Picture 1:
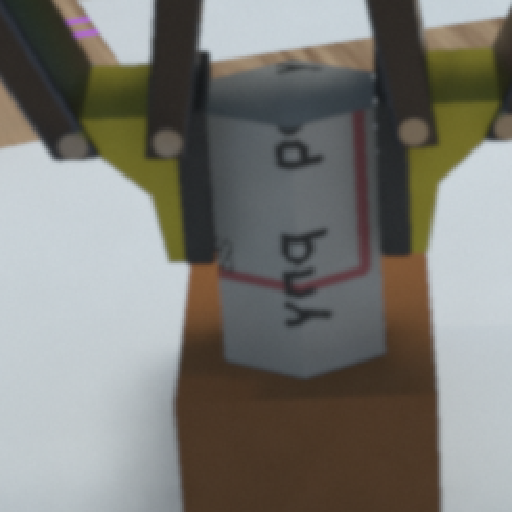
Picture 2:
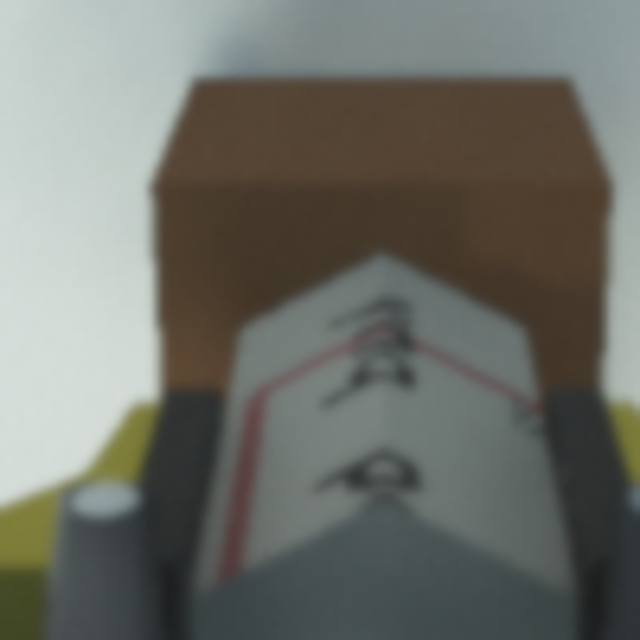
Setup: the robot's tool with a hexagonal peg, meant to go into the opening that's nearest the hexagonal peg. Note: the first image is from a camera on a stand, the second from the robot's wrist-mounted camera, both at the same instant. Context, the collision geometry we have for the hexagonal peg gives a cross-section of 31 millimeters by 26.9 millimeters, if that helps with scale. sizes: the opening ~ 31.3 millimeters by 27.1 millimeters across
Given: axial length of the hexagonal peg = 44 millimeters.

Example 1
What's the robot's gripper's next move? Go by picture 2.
It's lined up and straight, so guide it straight in.
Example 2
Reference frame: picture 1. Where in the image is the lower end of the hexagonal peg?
(305, 335)
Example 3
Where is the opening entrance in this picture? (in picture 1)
(305, 336)
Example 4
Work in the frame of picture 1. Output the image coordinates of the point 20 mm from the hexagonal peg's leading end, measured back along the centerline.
(299, 229)
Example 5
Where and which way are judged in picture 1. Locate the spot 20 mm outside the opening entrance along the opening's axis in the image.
(299, 230)
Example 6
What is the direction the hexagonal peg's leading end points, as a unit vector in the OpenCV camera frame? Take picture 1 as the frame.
[0.06, 0.88, 0.47]
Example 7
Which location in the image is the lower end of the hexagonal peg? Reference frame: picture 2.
(383, 402)
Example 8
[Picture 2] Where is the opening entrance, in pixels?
(383, 401)
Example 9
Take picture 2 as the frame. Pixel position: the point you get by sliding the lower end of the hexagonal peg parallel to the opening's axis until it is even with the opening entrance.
(383, 401)
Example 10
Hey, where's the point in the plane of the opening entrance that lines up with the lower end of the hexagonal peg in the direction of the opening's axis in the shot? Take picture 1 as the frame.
(305, 336)
